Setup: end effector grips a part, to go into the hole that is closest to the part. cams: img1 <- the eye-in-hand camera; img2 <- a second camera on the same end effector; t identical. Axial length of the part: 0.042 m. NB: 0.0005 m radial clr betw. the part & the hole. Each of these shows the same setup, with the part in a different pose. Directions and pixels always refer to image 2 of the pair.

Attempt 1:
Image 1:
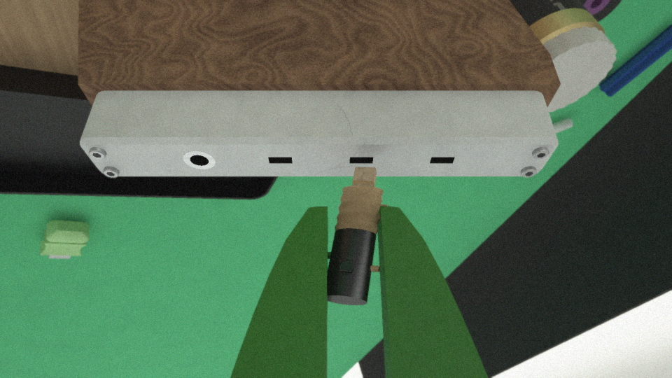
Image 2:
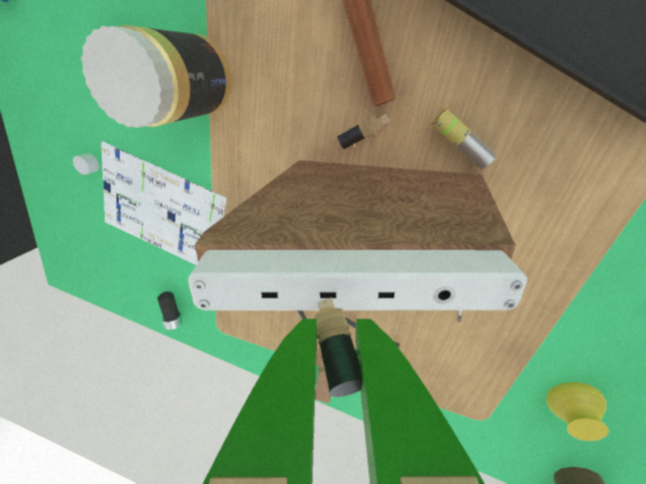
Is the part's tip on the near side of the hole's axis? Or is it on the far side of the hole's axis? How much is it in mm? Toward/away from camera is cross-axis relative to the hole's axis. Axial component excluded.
0.5 mm to the far side
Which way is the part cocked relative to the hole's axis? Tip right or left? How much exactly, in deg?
10 deg left

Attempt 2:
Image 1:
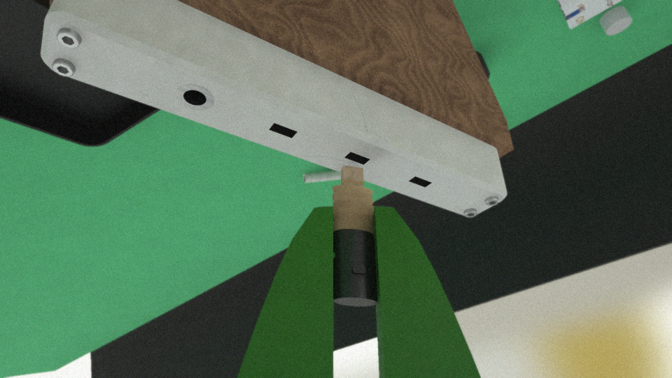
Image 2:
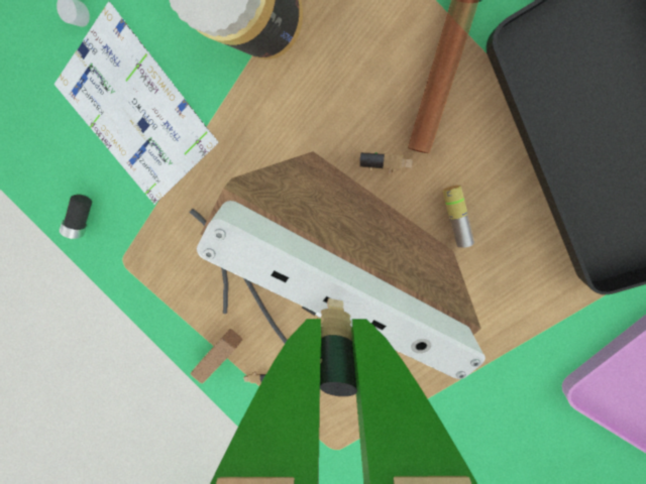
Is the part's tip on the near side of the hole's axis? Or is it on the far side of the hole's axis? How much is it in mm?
2.1 mm to the near side
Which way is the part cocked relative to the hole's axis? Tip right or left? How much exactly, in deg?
0 deg
